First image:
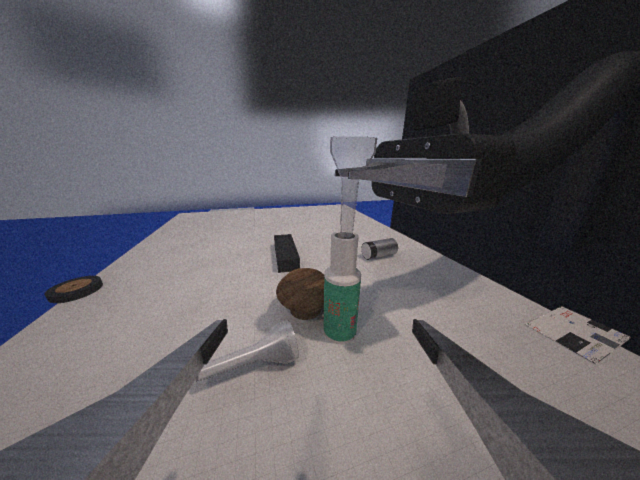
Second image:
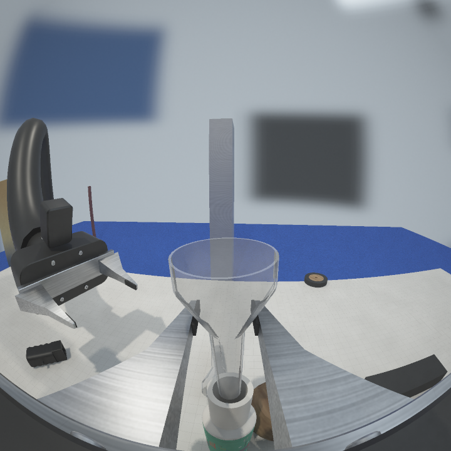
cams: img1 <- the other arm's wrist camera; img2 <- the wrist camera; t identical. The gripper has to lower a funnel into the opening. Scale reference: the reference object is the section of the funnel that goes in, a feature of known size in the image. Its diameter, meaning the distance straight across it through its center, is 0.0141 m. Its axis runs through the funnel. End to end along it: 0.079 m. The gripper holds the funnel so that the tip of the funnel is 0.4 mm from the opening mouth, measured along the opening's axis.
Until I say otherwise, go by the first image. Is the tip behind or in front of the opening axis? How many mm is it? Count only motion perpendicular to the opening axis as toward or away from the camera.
behind, 0.5 mm
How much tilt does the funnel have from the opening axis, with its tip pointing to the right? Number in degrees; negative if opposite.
-1
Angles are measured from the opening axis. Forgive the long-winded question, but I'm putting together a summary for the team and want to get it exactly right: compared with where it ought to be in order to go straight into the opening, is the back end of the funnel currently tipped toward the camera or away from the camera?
Toward
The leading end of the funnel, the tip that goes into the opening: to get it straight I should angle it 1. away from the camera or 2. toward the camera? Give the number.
2
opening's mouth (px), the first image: (344, 235)
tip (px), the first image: (346, 234)
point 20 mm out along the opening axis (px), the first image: (345, 213)
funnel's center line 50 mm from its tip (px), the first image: (350, 177)
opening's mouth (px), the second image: (230, 389)
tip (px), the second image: (229, 391)
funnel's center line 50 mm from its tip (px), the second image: (226, 323)
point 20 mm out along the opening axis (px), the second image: (230, 368)
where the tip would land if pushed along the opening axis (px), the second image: (229, 391)
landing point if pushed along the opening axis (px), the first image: (346, 235)
